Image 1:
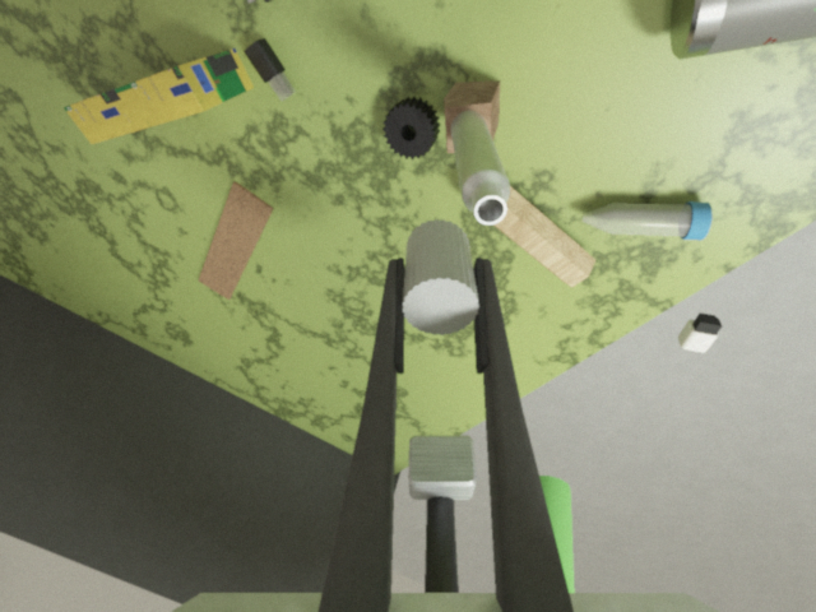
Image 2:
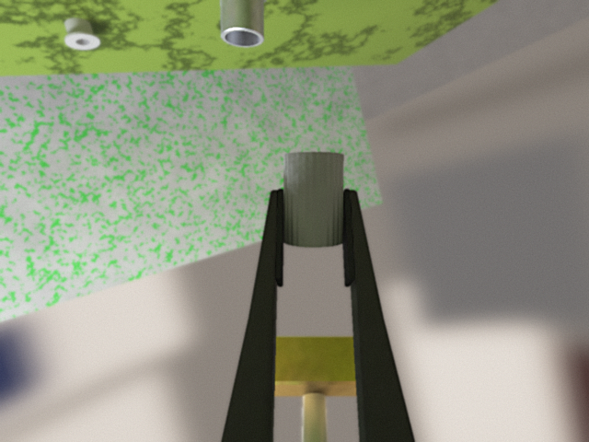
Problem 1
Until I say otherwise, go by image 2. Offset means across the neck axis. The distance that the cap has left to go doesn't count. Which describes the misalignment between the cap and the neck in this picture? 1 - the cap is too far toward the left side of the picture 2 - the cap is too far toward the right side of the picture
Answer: 2
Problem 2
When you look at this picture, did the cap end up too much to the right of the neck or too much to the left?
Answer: right
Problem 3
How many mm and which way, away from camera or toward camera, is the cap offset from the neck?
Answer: 3.9 mm away from the camera.
